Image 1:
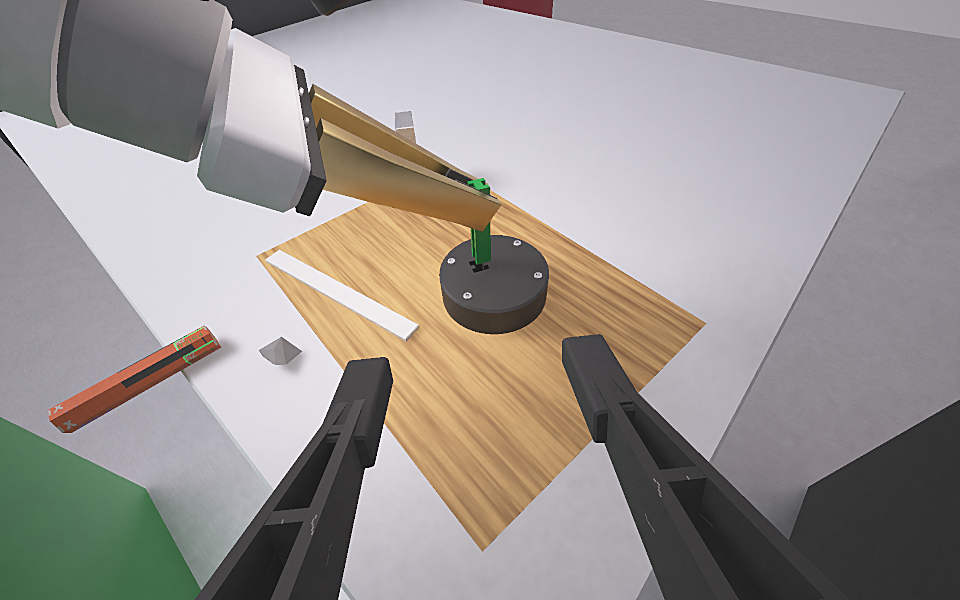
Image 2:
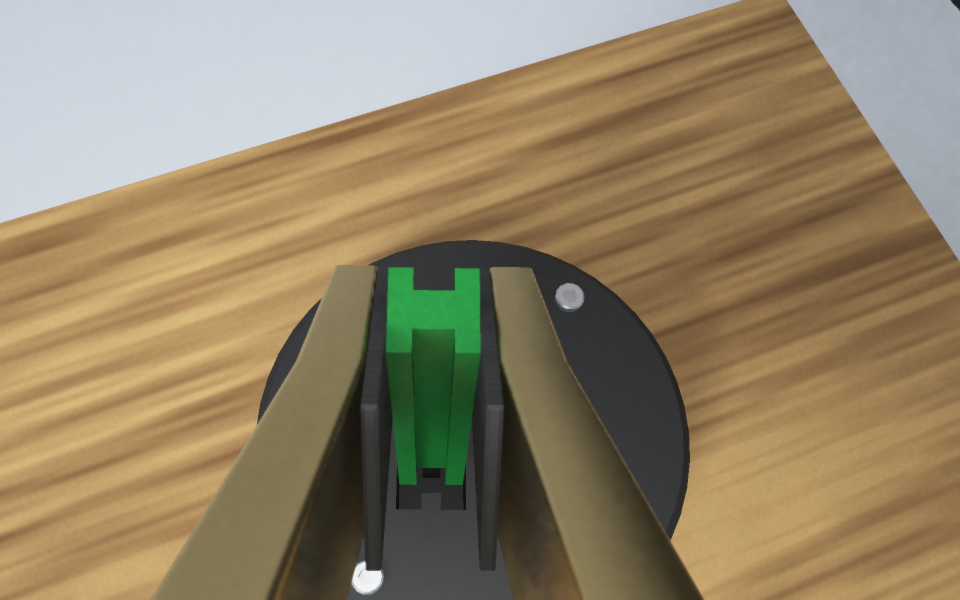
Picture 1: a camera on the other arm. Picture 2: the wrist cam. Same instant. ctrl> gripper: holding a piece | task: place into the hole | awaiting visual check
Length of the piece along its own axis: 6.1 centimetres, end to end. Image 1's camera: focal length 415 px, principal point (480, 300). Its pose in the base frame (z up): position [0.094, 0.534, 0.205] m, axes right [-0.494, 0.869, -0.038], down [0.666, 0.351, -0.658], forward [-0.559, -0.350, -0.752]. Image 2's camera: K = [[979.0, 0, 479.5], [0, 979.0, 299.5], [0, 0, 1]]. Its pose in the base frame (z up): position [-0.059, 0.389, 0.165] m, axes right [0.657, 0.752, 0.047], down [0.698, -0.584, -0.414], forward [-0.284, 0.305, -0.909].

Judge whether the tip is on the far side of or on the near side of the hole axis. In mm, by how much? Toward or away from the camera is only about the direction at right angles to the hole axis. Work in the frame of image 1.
1 mm to the far side

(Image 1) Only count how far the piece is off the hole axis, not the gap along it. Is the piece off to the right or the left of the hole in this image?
The right
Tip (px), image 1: (481, 257)
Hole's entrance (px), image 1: (479, 265)
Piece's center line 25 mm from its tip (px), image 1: (480, 230)
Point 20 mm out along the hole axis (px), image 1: (478, 244)
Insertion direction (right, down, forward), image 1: [0.04, 0.66, 0.75]
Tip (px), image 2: (431, 454)
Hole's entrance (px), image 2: (431, 475)
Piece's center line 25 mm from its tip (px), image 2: (432, 408)
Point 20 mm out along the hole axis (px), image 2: (431, 443)
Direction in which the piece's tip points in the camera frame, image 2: [-0.05, 0.42, 0.91]
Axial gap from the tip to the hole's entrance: 6 mm
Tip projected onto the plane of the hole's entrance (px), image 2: (431, 463)
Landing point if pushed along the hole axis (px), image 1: (481, 264)

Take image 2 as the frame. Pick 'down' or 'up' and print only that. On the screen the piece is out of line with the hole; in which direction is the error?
up

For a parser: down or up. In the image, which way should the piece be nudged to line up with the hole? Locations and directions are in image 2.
down
